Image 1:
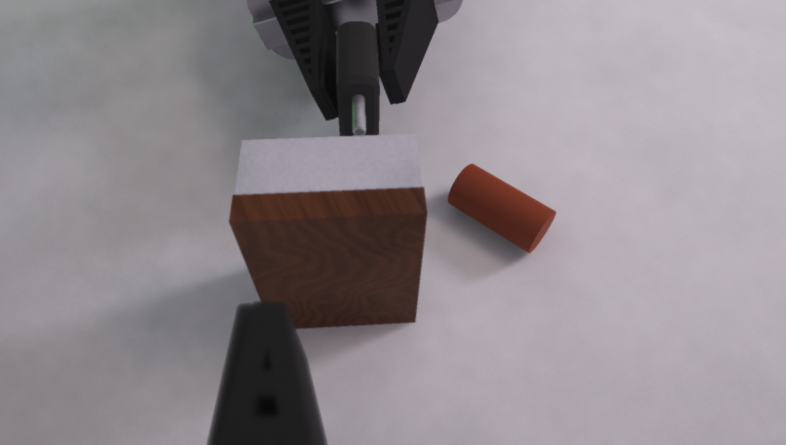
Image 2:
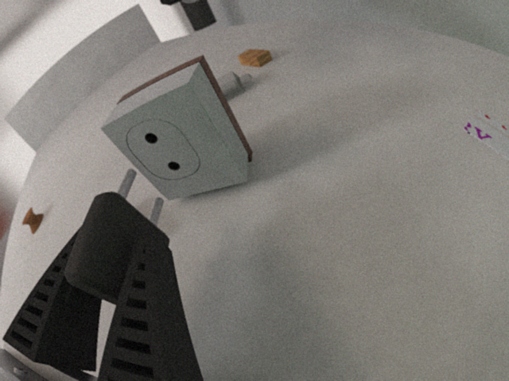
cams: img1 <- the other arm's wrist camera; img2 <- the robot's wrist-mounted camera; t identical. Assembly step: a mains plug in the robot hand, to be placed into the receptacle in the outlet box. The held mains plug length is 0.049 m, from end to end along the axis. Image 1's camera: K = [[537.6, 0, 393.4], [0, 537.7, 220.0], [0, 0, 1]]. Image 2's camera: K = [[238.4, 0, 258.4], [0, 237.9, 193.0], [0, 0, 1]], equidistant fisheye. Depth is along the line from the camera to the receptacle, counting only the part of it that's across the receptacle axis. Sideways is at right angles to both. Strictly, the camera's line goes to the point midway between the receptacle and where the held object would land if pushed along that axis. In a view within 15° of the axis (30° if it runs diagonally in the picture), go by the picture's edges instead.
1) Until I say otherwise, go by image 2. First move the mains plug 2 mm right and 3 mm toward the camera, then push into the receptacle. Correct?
Yes. It's already straight, so go ahead.

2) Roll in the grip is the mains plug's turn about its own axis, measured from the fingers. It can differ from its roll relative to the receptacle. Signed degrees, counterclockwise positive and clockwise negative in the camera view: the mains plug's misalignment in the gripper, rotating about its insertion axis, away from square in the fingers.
17°
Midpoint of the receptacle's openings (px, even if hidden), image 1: (349, 192)
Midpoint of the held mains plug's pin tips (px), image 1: (359, 151)
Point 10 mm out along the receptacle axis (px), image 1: (349, 168)
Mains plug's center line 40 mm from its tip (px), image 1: (357, 72)
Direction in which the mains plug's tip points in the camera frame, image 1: [0.06, 0.83, -0.55]
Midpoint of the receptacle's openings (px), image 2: (162, 152)
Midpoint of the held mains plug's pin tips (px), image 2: (146, 186)
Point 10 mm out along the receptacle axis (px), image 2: (157, 168)
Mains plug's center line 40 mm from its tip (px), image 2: (117, 276)
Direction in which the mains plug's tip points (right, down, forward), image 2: [0.01, -0.77, 0.64]
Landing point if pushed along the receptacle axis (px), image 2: (157, 156)
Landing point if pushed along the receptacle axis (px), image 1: (361, 192)
